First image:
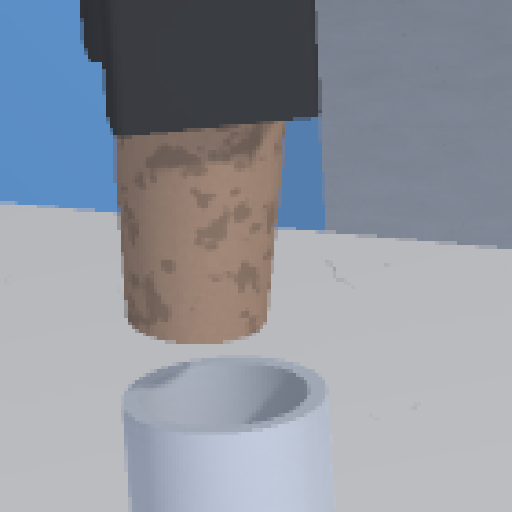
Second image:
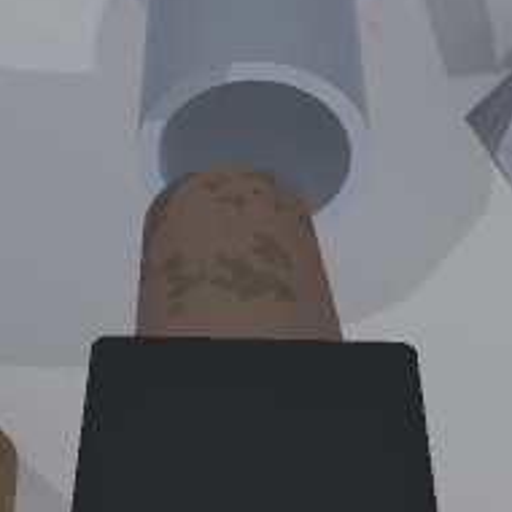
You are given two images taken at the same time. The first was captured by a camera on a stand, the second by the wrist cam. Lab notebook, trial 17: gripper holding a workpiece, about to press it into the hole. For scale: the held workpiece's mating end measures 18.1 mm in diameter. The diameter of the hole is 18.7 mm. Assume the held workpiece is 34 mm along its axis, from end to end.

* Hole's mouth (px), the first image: (224, 394)
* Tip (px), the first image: (196, 317)
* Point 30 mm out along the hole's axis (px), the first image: (207, 135)
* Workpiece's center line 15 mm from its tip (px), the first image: (198, 188)
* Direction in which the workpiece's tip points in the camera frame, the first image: [-0.01, 0.96, 0.27]
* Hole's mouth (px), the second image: (254, 160)
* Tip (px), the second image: (227, 227)
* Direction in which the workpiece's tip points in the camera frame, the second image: [-0.08, -0.83, 0.55]
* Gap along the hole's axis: 9 mm
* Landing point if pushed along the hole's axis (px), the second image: (228, 159)
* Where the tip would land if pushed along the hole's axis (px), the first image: (202, 396)
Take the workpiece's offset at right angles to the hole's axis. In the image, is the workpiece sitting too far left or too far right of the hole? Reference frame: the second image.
Left
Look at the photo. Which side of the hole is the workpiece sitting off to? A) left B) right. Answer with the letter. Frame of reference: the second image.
A
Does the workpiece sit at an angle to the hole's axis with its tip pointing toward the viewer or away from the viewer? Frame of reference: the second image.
Toward
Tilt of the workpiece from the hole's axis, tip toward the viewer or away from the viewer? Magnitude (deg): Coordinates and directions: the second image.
Toward, 2.3°
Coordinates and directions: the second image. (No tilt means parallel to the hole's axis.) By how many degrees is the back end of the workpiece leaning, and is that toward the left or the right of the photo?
4.1°, toward the right.
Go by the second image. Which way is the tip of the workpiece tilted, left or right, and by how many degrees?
Left, 4.1 degrees
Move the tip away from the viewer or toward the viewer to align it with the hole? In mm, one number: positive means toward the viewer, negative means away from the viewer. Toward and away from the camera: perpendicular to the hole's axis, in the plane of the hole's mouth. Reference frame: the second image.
0
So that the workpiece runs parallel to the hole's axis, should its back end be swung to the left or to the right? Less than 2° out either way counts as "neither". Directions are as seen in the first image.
Left
